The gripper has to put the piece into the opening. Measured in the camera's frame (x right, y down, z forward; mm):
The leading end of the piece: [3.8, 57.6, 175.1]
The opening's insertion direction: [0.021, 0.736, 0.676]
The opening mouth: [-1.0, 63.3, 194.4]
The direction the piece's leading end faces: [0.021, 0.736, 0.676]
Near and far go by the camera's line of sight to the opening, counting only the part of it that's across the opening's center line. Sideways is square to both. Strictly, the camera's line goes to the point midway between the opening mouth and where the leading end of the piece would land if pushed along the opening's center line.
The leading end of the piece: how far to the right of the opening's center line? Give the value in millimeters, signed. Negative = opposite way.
5.0

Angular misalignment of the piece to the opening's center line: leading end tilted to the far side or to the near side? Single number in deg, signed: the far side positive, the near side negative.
0

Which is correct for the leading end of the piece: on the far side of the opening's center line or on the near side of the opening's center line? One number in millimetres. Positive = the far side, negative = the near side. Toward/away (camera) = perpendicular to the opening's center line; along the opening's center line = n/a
-10.4
